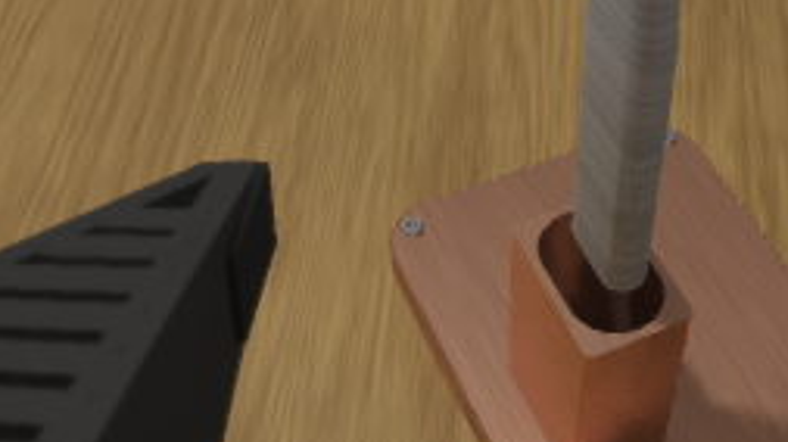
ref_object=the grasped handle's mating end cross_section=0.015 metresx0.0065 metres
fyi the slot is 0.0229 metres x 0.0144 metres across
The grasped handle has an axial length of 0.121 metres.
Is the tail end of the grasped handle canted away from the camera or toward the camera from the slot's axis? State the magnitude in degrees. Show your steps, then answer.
If it were straight, the grasped handle would be seen about 36° from end-on
It's seen about 36° from end-on
Its tail end leans 36 - 36 = 0°
Answer: 0 degrees
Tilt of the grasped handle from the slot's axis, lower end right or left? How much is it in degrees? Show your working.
Lower end at [606, 266]
50 mm back along its center line: [633, 9]
If it were straight, that would be at [636, 7]
The difference has a component of 3.1 px left
At about 8.72 px/mm, that's 3.1 / 8.72 = 0.4 mm
Its tail end leans asin(0.4 / 50) = 0° that way
Answer: 0 degrees
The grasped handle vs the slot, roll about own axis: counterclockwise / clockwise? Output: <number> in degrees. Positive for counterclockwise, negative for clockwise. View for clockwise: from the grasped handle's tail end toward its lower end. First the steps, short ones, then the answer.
Across its lower end, its midline runs from [594, 270] to [619, 261]
Matched to the slot, that would run from [594, 270] to [619, 261]
So it's rolled about 0°
Answer: 0
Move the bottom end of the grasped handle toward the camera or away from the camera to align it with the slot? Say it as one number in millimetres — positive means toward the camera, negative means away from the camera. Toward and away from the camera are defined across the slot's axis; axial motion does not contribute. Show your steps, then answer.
Lower end at [606, 266], slot at [600, 269]
Gap along the axis ≈ 1.6 mm
Pushed straight in, it lands at [606, 272]
Its miss has a component of 2.2 px toward the camera
Scale that way ≈ 5.59 px/mm
Offset = 2.2 / 5.59 = 0.4 mm
Answer: -0.4
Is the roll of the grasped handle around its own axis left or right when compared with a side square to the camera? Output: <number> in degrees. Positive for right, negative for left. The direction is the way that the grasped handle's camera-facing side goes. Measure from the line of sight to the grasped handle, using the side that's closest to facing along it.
33
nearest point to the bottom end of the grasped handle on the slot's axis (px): [601, 263]
